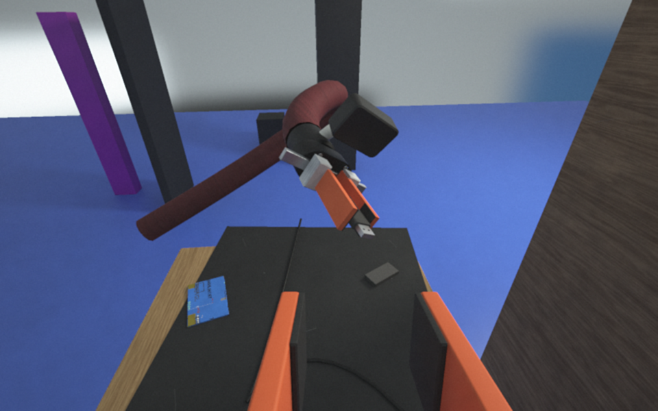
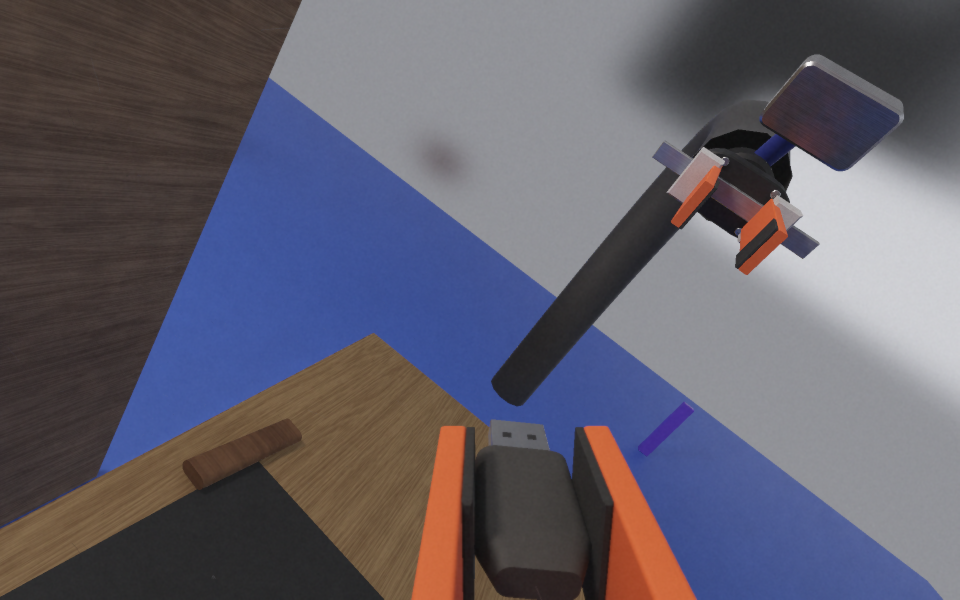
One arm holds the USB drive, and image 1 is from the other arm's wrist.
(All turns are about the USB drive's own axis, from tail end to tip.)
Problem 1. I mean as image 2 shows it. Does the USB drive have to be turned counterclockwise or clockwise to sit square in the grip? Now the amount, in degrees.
Counterclockwise, 7 degrees
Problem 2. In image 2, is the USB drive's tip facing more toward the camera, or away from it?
Away
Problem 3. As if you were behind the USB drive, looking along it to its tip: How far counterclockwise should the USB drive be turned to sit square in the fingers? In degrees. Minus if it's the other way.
7
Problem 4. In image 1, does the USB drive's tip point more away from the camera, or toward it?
Toward
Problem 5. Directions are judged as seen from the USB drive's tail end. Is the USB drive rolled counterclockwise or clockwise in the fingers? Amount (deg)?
Clockwise, 7 degrees
